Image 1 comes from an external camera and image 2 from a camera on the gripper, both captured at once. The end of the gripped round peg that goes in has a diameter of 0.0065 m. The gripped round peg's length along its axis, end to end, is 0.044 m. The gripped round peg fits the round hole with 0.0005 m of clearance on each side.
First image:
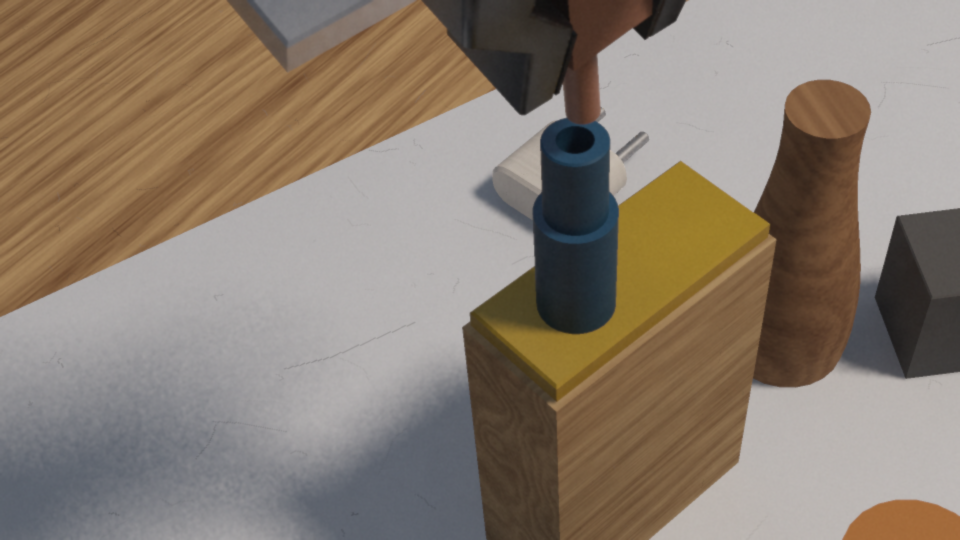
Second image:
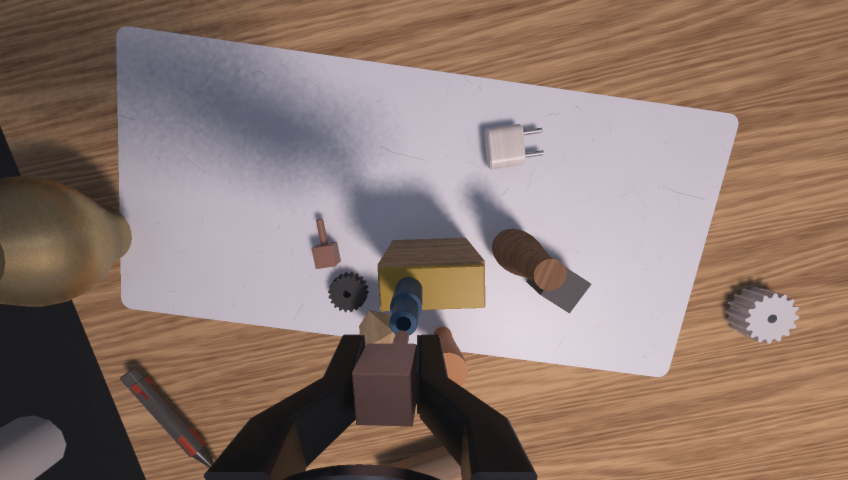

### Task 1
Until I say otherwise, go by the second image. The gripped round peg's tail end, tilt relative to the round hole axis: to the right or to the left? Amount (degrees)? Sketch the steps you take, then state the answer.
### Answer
Tip at (402, 336)
30 mm back along its center line: (390, 375)
If it were straight, that would be at (396, 375)
The difference has a component of 5.9 px to the left
At about 2.81 px/mm, that's 5.9 / 2.81 = 2.1 mm
Its tail end leans asin(2.1 / 30) = 4° that way, so its tip points to the right
Answer: Left, 4°

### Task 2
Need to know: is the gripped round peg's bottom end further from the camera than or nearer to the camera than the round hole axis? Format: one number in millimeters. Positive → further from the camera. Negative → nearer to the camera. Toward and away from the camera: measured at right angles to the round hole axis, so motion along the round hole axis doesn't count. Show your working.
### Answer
The second image: tip at (402, 336), round hole at (403, 323)
The first image: tip at (583, 114), round hole at (575, 139)
Let g be the gap along the axis, d the offset away from the second image's camera, and s the offset to the right in the second image
s ≈ 0.4 mm
In the second image it looks 5.5 mm out along the axis: 0.41 g + 0.91 d = 5.5
In the first image it looks 4.7 mm out along the axis: 0.7 g - 0.6 d + 0.38 s = 4.7
Solving: g = 8.4 mm, d = 2.2 mm
Answer: 2.2

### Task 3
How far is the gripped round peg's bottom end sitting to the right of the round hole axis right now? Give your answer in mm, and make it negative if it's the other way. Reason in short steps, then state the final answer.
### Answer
Tip at (402, 336), round hole at (403, 323)
Gap along the axis ≈ 8.3 mm
Pushed straight in, it lands at (403, 328)
Its miss has a component of 0.8 px to the right
Scale that way ≈ 2.11 px/mm
Offset = 0.8 / 2.11 = 0.4 mm
Answer: 0.4
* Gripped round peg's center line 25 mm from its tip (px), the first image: (575, 12)
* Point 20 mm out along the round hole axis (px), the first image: (574, 60)
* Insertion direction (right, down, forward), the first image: [0.05, 0.63, 0.77]
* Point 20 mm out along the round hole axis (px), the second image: (400, 344)
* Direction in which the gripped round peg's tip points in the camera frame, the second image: [0.08, -0.16, 0.98]
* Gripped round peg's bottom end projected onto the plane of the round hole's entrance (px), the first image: (583, 146)
